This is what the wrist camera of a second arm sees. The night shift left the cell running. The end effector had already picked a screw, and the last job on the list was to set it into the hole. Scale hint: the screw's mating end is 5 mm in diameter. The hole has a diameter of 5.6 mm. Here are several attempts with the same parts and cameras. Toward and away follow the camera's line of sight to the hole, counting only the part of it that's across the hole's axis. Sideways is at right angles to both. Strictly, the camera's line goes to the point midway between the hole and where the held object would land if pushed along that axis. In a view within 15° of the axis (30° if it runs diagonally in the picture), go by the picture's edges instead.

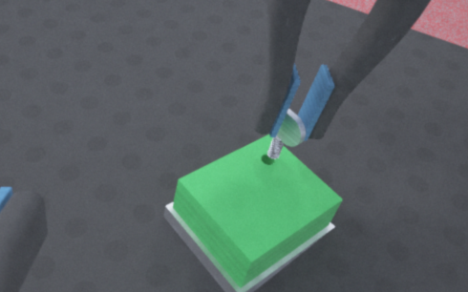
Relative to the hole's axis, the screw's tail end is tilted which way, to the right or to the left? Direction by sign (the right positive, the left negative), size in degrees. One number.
0
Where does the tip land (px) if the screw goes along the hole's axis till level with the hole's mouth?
(271, 159)

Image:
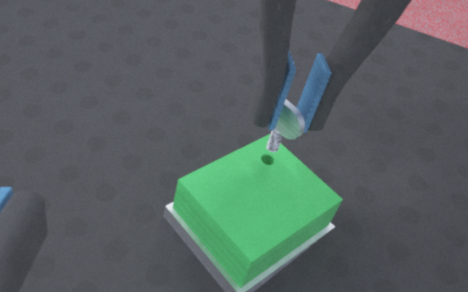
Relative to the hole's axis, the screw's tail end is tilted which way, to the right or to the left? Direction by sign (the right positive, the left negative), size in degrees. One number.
0
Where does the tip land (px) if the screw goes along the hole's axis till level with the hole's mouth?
(267, 159)

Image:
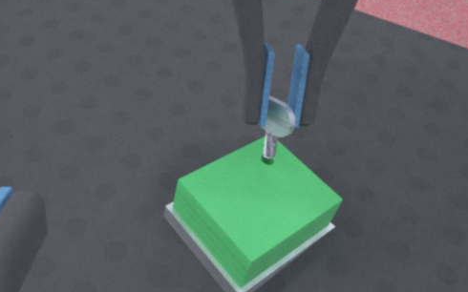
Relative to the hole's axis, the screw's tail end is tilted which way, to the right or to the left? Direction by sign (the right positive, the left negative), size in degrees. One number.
-11
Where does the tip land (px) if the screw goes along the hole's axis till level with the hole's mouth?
(265, 166)

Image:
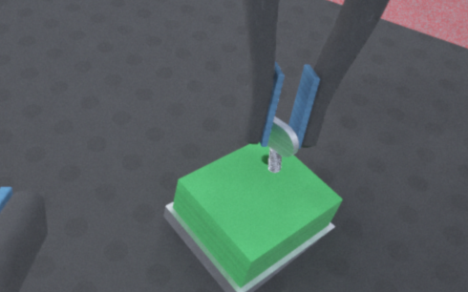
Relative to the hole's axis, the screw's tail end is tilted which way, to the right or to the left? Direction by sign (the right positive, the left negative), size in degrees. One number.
-11
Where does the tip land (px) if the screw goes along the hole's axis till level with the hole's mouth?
(271, 176)

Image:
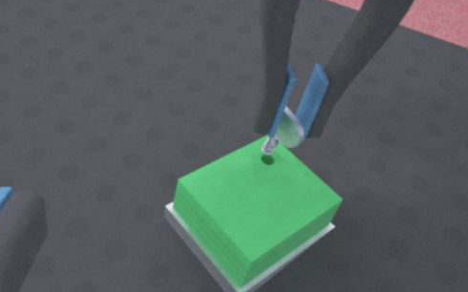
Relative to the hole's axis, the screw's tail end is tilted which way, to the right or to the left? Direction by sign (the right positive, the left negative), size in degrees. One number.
9
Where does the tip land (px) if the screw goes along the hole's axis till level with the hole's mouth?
(266, 151)

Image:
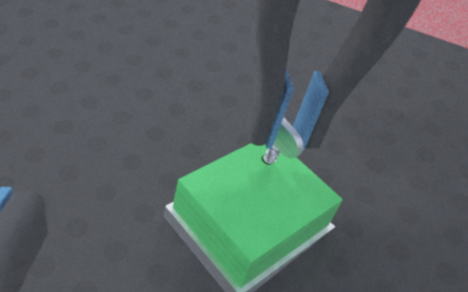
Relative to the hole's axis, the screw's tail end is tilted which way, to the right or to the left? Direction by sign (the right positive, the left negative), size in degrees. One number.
4
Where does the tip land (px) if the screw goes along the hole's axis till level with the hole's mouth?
(267, 165)

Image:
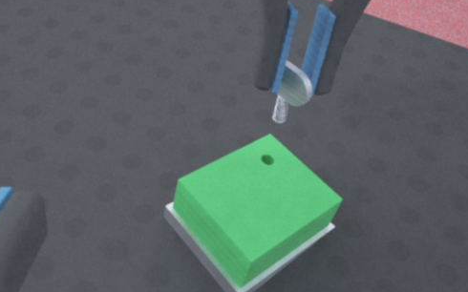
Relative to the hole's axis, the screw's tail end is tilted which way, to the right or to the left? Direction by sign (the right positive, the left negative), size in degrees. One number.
-4
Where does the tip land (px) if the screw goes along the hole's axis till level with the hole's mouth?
(261, 167)

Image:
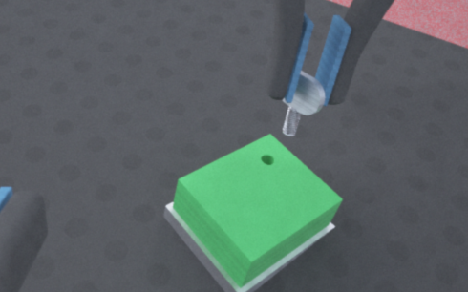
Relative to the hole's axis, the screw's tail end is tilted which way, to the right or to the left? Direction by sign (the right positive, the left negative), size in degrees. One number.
-4
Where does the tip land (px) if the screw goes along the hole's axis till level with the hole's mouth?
(271, 177)
